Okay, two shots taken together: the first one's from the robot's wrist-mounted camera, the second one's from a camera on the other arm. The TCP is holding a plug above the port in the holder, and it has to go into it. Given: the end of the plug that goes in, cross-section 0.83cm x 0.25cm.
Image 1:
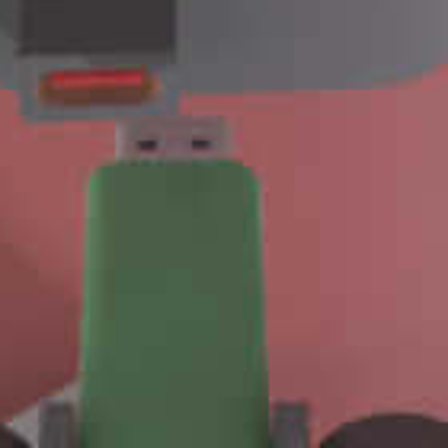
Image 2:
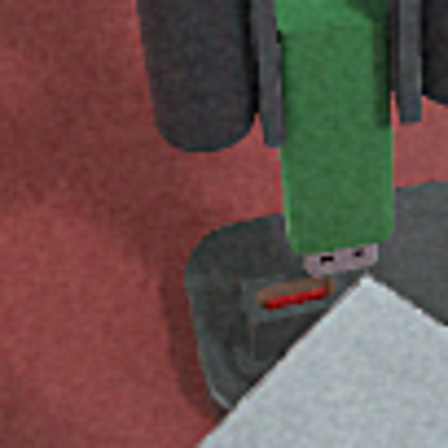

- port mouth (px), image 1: [97, 88]
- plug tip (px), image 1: [173, 129]
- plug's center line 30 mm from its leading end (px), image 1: [174, 433]
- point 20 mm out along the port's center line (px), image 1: [91, 274]
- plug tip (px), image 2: [341, 263]
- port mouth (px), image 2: [295, 292]
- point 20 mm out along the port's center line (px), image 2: [287, 189]
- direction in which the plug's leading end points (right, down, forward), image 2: [0.02, 0.72, 0.70]
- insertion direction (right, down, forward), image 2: [0.02, 0.72, 0.70]
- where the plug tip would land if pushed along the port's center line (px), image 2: [342, 285]
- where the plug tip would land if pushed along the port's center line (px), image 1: [173, 90]

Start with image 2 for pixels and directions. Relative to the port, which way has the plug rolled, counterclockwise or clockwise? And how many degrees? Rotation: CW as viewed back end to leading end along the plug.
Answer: clockwise, 2°

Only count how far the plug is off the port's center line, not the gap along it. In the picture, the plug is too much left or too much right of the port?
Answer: Too much right

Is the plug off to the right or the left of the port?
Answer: It's off to the right.

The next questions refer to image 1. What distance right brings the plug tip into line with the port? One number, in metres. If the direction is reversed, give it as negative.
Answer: -0.0055
